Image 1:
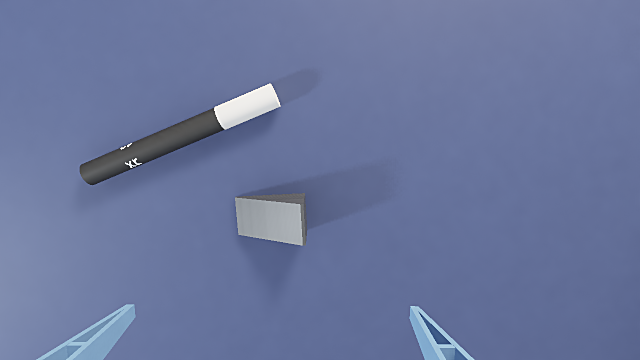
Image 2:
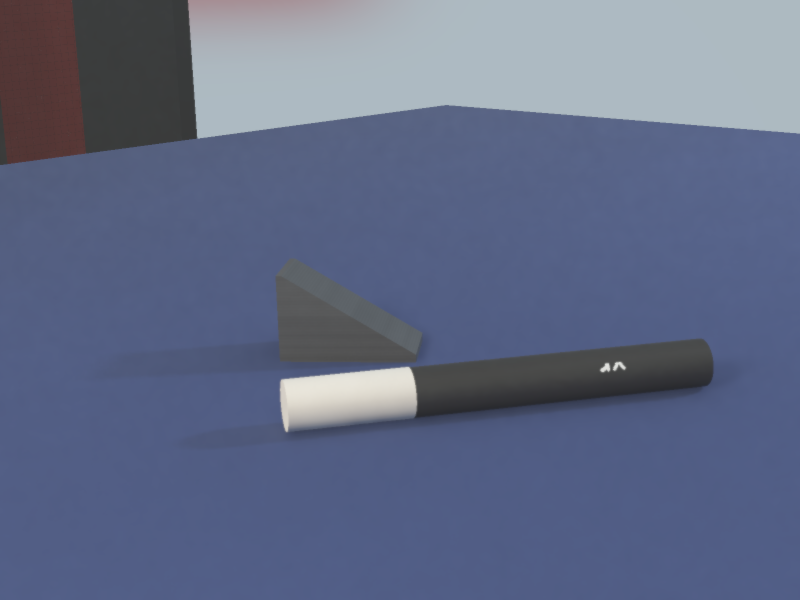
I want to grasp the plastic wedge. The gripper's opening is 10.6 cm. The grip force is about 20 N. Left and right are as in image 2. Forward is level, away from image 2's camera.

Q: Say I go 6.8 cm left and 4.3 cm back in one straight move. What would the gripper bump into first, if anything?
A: Nothing
